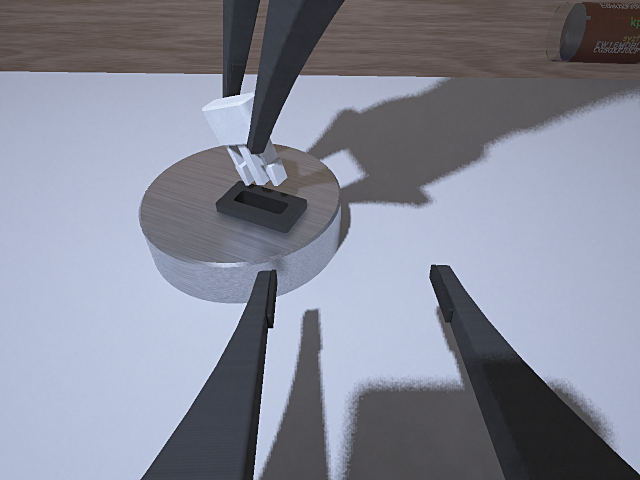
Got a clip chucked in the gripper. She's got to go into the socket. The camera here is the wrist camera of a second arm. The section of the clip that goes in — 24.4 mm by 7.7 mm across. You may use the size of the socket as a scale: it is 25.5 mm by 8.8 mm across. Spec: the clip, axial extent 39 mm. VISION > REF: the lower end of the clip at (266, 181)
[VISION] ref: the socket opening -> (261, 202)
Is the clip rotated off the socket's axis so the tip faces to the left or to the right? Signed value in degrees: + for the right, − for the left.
+18
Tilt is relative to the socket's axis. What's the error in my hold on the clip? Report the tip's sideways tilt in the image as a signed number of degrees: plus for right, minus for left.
18°
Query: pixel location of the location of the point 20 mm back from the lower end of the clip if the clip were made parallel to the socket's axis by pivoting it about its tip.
(261, 143)
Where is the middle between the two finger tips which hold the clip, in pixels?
(241, 126)
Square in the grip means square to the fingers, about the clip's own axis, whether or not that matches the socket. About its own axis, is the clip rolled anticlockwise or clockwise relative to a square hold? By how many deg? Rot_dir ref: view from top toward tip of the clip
36° anticlockwise
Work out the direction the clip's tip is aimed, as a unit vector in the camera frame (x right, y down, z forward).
[0.35, 0.78, 0.52]
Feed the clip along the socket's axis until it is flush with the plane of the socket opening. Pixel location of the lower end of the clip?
(267, 193)
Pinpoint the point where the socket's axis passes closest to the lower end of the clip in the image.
(259, 190)
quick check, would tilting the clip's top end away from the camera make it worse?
yes
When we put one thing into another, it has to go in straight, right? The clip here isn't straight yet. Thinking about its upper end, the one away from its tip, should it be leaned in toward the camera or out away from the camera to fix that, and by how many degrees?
In toward the camera, 13 degrees.
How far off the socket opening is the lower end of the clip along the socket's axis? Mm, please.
6.8 mm
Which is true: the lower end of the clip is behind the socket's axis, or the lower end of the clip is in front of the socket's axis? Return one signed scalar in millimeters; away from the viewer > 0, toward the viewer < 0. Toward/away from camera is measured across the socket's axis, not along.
+6.4
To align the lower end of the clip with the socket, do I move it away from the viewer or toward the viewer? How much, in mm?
6.4 mm toward
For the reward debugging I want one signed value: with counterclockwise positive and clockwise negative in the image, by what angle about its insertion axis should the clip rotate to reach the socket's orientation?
9°
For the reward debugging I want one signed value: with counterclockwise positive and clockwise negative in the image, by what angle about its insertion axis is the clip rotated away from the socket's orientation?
-9°
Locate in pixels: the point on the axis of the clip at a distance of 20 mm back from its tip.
(247, 142)
